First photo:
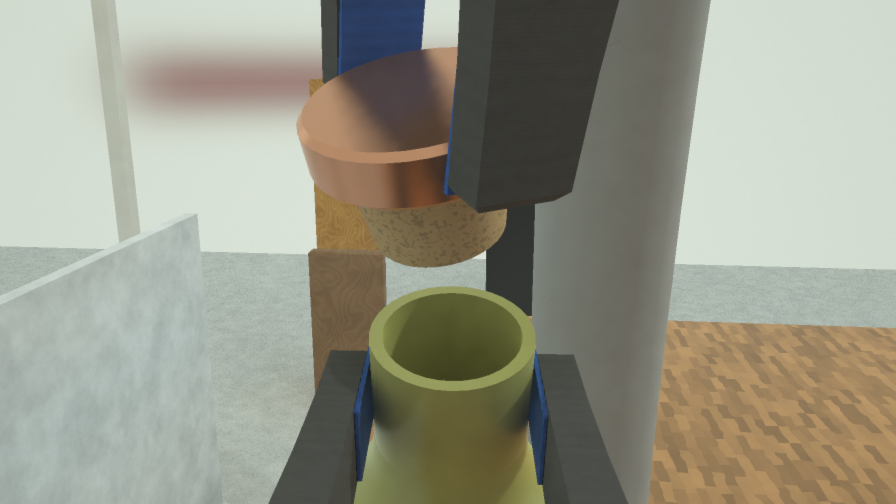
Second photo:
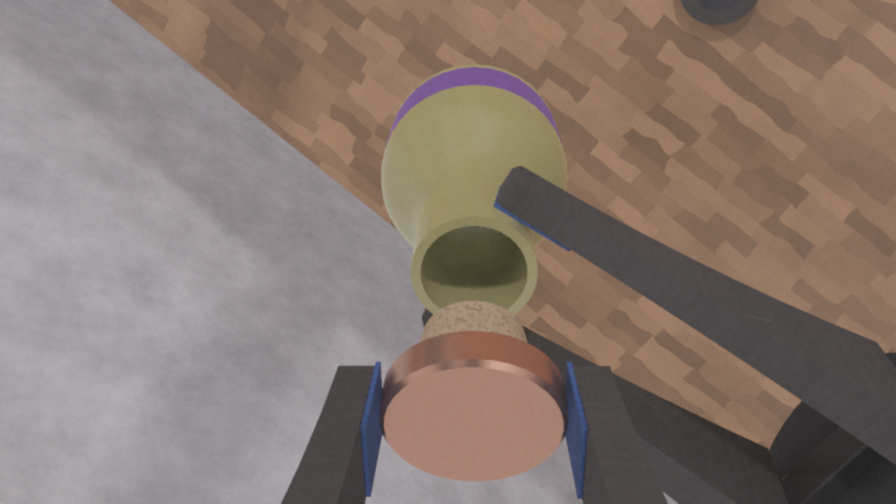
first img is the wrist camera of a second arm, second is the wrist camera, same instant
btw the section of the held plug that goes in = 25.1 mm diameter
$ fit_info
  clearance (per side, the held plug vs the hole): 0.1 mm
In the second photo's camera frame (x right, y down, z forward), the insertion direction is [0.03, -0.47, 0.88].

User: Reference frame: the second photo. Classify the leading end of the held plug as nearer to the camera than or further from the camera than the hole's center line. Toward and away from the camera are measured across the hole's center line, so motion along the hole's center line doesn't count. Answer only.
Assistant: Further
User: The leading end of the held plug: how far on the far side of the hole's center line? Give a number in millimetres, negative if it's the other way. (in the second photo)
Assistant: 2.5
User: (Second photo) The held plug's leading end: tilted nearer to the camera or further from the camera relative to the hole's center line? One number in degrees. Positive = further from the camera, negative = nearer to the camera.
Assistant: -10.5
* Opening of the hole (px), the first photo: (452, 333)
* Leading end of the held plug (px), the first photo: (440, 226)
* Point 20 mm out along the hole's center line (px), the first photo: (453, 238)
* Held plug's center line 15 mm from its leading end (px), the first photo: (424, 145)
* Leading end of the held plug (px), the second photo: (473, 338)
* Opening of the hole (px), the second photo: (473, 274)
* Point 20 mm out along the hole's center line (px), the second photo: (473, 320)
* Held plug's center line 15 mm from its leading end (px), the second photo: (473, 393)
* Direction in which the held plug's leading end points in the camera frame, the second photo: [0.03, -0.62, 0.78]
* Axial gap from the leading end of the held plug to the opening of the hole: 23.0 mm
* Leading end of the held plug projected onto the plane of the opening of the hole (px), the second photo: (473, 283)
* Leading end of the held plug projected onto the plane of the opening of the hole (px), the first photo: (439, 337)
